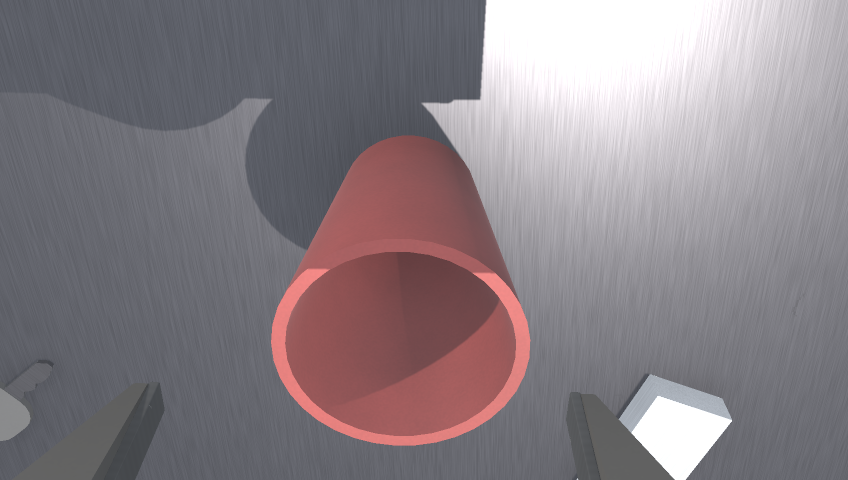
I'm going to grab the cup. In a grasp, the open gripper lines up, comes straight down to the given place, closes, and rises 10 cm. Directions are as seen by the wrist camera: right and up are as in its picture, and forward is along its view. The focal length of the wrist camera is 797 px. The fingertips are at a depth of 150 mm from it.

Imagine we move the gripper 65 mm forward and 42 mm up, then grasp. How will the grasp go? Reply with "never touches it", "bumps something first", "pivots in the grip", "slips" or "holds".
slips
